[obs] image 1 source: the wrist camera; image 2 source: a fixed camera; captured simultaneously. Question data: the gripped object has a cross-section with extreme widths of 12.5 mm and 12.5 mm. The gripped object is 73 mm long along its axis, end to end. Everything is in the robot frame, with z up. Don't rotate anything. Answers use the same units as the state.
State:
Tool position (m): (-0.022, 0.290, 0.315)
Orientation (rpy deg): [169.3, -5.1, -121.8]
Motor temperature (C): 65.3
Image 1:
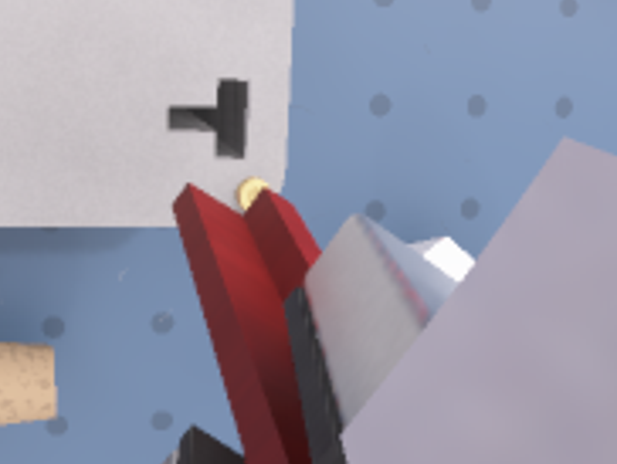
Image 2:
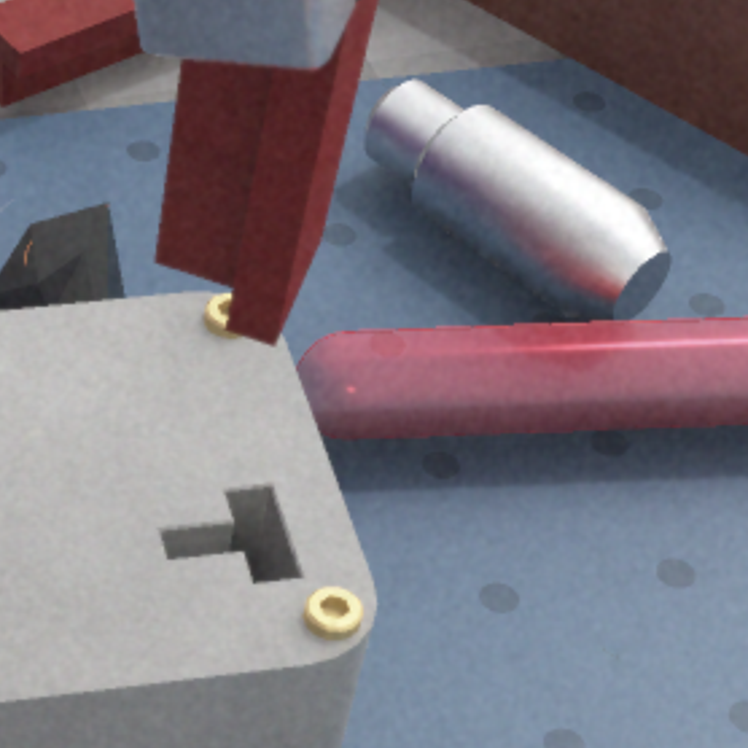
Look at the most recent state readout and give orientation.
[169.3, -5.1, -121.8]

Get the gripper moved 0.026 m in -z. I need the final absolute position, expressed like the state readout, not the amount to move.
(-0.022, 0.290, 0.289)
